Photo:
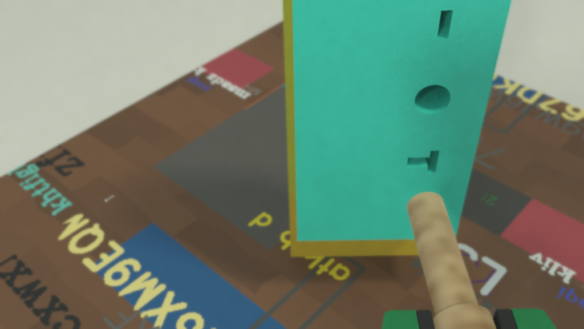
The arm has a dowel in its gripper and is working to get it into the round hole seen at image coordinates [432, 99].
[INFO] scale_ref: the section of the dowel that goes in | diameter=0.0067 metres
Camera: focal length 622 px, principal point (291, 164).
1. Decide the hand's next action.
Swing the dowel's back end 3 degrees left, pivoting on its leading end. Shift the dowel 0.0065 m right. Then guide it straight in.
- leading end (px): (424, 205)
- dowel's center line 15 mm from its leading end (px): (444, 269)
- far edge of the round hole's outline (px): (435, 113)
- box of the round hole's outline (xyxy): [414, 84, 450, 113]
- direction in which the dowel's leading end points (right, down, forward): [-0.05, -0.65, 0.76]
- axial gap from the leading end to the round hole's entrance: 0.0292 m
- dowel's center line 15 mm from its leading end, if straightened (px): (439, 271)
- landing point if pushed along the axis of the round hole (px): (403, 108)
